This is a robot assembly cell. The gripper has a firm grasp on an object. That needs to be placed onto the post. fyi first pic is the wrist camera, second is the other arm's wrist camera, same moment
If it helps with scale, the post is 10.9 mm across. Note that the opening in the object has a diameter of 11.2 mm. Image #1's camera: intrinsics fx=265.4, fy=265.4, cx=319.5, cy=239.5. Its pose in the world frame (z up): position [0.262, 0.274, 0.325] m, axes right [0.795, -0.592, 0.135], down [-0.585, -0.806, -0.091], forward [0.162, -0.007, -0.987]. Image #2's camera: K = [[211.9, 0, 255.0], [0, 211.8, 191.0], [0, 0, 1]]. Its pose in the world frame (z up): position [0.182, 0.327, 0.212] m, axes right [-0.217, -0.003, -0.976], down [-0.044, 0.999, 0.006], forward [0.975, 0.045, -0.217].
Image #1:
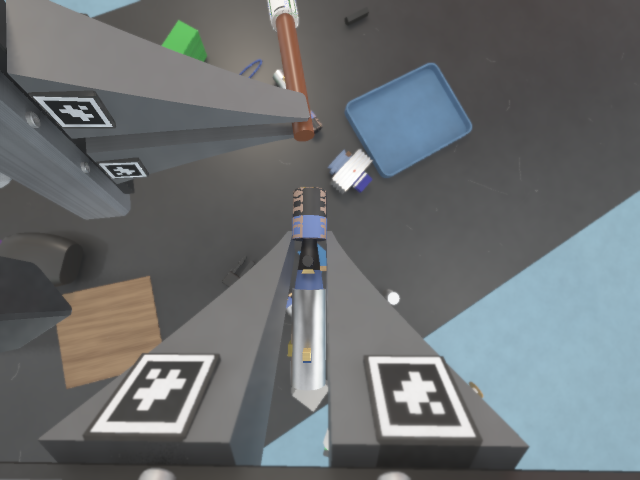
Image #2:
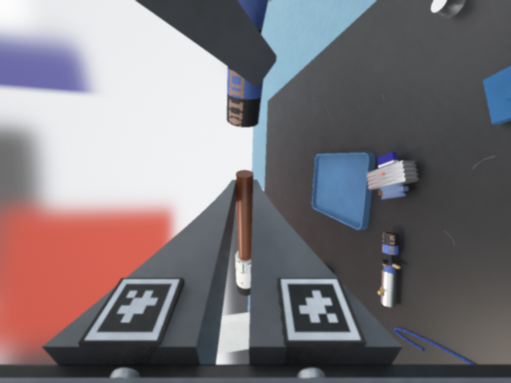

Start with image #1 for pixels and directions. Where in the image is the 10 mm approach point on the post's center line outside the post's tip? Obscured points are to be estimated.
[307, 153]
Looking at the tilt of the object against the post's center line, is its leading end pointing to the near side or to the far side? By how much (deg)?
2 deg to the near side
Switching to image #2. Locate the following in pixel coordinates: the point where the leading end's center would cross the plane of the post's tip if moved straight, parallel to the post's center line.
[243, 175]
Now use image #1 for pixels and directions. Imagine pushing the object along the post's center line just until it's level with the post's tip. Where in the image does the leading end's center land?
[300, 135]
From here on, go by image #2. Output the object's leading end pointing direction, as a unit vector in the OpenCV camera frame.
[-0.10, 0.77, 0.63]
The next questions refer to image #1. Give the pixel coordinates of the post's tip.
[304, 136]
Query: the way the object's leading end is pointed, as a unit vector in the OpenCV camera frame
[0.01, -0.99, 0.13]
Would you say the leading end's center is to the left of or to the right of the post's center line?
left
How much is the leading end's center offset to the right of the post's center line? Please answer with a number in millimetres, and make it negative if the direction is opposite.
-2
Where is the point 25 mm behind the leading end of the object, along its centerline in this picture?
[309, 241]
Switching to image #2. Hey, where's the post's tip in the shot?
[244, 173]
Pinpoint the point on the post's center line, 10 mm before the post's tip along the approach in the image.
[244, 158]
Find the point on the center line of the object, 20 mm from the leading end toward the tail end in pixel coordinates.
[245, 79]
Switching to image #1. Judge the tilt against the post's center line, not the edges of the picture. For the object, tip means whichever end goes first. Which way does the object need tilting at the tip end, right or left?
Left
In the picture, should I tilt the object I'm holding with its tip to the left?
Yes
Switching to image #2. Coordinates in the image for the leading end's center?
[242, 121]
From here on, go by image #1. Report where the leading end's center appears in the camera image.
[310, 192]
